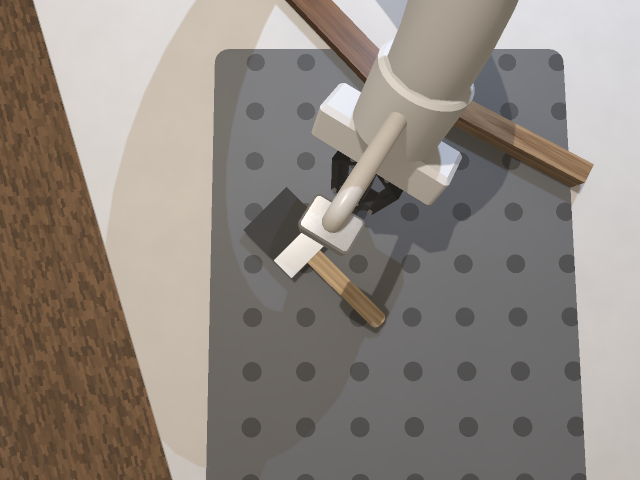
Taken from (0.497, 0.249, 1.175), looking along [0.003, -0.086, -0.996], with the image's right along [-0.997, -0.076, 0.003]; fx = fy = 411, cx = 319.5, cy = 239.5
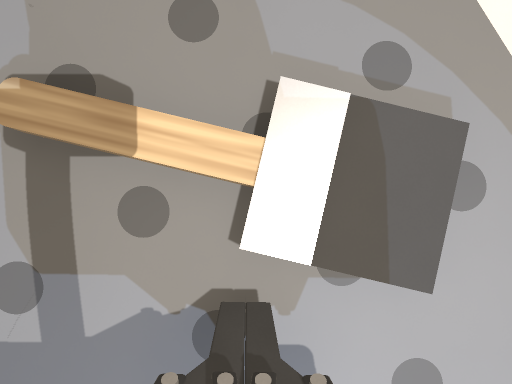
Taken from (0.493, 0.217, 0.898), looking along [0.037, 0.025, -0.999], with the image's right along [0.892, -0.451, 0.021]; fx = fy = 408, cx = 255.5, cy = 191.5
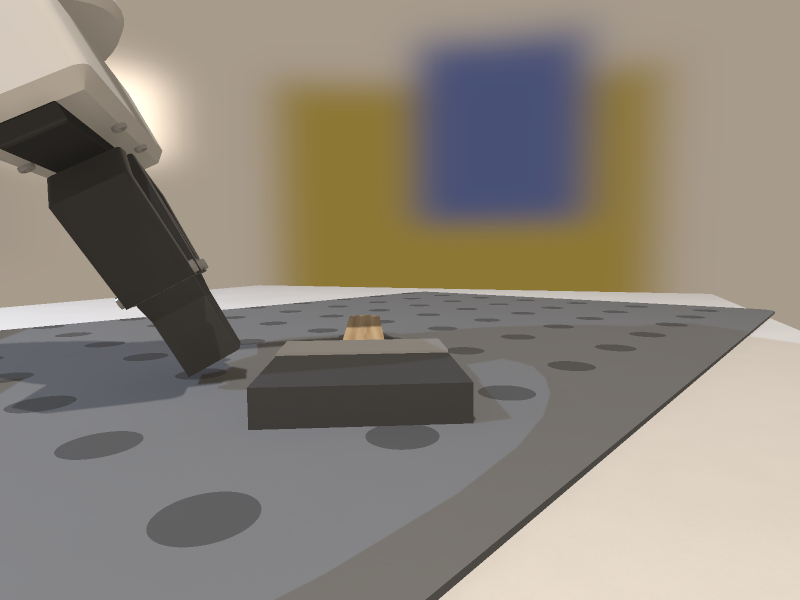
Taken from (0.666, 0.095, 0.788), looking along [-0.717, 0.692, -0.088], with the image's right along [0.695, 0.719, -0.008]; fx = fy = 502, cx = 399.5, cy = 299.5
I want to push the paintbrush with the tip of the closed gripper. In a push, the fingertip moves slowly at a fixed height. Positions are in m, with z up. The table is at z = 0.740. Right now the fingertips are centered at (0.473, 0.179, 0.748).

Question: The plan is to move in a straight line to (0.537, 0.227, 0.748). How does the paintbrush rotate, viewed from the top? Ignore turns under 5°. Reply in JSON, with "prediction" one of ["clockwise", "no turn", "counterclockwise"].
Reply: {"prediction": "counterclockwise"}
